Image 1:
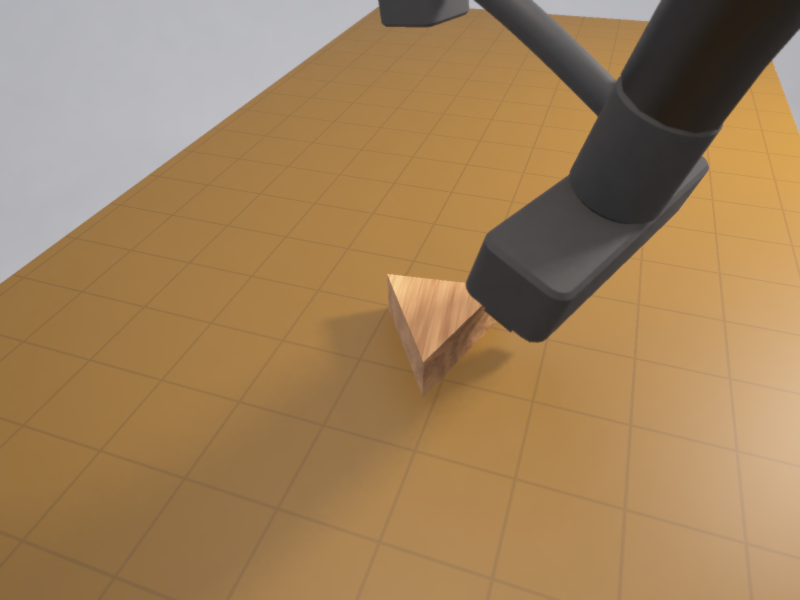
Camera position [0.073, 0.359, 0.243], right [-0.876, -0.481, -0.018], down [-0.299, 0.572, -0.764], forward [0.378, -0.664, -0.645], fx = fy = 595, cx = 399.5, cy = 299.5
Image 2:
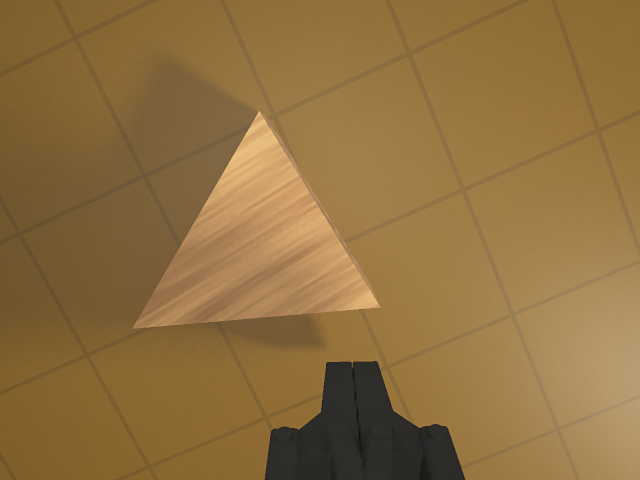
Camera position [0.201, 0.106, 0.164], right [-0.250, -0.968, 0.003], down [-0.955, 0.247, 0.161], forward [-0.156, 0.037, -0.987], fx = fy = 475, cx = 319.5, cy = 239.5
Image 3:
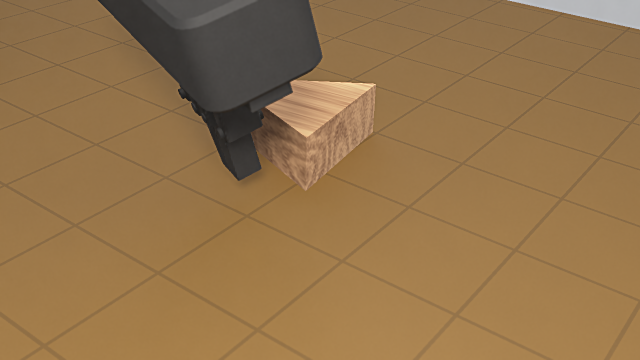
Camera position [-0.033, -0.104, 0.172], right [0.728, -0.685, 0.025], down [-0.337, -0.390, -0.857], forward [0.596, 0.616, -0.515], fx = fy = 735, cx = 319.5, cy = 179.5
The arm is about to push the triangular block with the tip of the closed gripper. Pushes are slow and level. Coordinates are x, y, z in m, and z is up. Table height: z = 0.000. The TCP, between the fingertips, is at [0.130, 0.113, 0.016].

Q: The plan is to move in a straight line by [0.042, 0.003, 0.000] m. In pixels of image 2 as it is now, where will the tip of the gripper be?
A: [312, 258]

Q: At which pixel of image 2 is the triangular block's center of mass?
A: [262, 244]

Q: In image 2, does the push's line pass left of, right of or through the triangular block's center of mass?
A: Right of it

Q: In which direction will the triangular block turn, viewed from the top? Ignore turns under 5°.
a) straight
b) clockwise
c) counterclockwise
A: c
